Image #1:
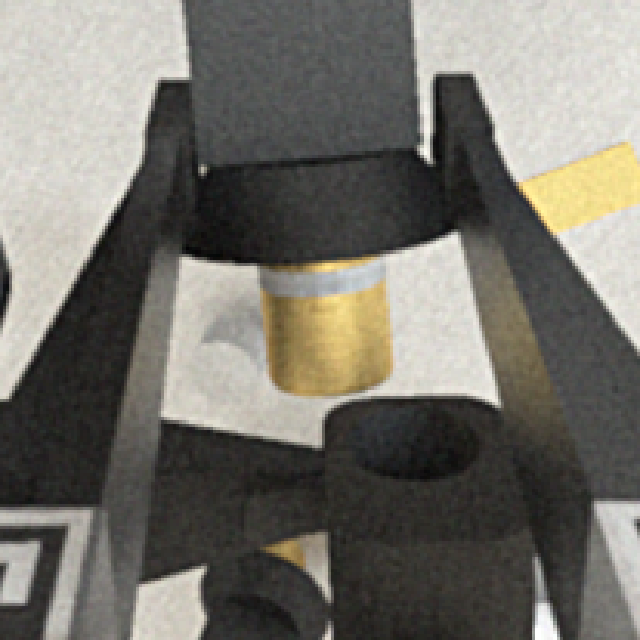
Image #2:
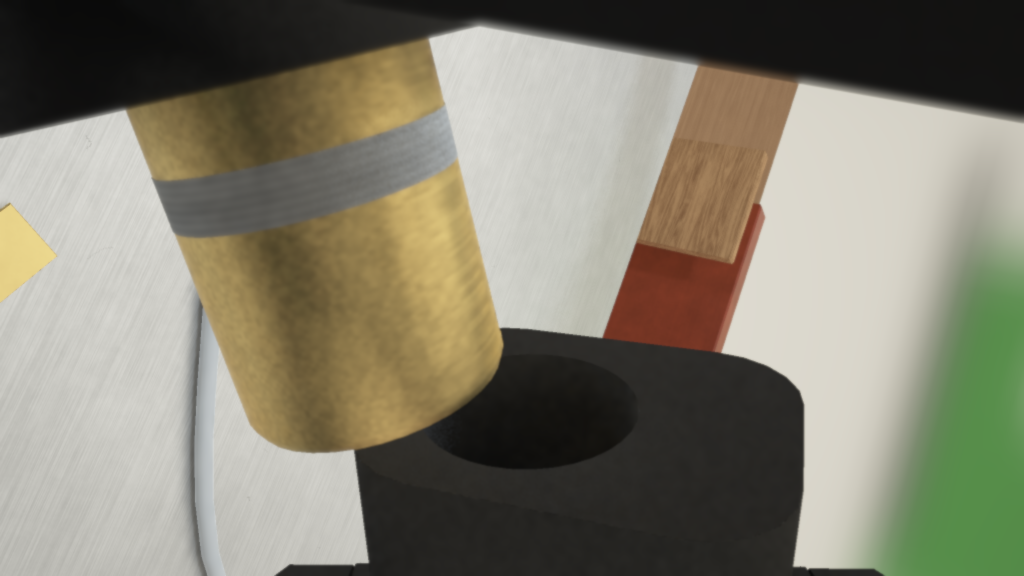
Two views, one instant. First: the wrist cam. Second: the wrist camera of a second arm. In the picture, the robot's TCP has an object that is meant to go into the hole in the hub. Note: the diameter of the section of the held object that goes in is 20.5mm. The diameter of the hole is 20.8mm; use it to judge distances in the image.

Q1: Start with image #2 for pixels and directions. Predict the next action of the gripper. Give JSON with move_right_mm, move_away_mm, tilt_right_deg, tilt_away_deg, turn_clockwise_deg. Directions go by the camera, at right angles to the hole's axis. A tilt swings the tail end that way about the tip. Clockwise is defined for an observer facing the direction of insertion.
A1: {"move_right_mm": 12.7, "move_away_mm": 7.7, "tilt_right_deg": 10, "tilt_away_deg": -2, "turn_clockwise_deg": 0}
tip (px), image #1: [331, 375]
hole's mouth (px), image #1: [414, 442]
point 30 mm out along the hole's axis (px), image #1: [410, 268]
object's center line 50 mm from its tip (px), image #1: [303, 70]
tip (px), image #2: [380, 381]
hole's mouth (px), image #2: [528, 404]
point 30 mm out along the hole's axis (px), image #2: [519, 78]
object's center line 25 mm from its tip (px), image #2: [280, 64]
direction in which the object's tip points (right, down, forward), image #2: [0.21, 0.91, 0.35]
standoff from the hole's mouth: 7.8 mm
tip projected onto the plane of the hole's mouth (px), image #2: [389, 463]
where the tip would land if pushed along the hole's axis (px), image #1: [333, 417]
